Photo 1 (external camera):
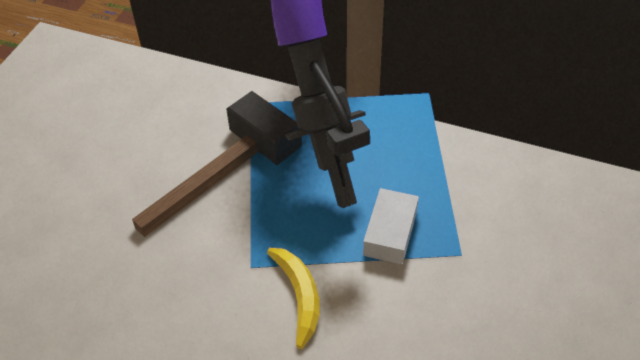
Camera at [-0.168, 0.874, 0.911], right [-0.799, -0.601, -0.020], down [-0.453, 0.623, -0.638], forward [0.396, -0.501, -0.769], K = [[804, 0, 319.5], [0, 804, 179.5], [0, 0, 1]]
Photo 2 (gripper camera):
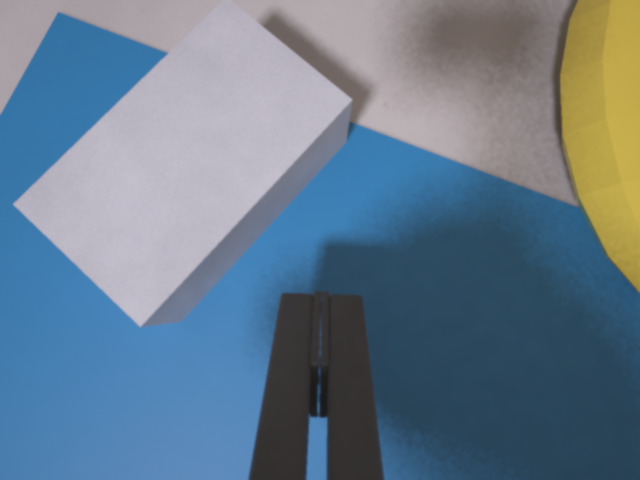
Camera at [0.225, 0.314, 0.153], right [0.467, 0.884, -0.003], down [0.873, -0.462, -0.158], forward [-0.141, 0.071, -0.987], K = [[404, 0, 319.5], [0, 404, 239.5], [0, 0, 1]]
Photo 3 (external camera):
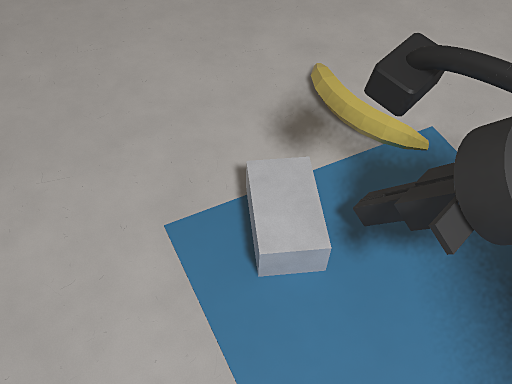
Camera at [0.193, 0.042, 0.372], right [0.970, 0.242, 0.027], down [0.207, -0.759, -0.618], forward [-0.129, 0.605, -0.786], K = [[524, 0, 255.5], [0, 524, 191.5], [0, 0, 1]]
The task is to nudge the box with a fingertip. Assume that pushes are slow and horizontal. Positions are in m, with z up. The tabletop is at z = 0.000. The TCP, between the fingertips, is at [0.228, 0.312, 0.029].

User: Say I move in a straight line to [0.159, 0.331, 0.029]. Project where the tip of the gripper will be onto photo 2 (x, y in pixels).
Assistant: [274, 100]

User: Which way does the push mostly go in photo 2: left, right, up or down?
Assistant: up

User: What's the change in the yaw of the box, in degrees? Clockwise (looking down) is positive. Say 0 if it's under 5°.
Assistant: -31
